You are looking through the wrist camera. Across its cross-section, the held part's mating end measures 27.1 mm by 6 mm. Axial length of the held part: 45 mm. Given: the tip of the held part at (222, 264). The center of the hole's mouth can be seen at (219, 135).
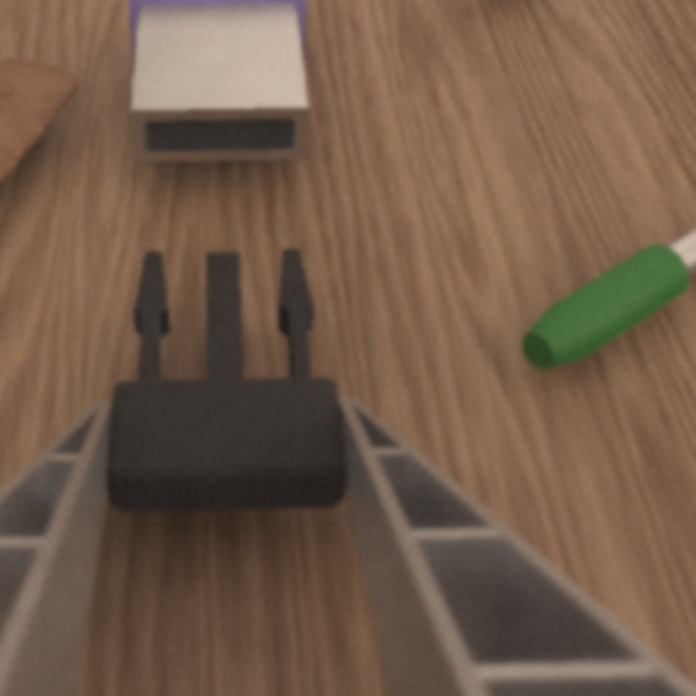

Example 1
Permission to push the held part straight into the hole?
Yes. It's lined up and straight, so guide it straight in.
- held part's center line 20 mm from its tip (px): (224, 354)
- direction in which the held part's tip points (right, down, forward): [-0.02, -0.71, 0.70]
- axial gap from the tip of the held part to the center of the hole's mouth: 35.7 mm
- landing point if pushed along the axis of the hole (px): (220, 135)
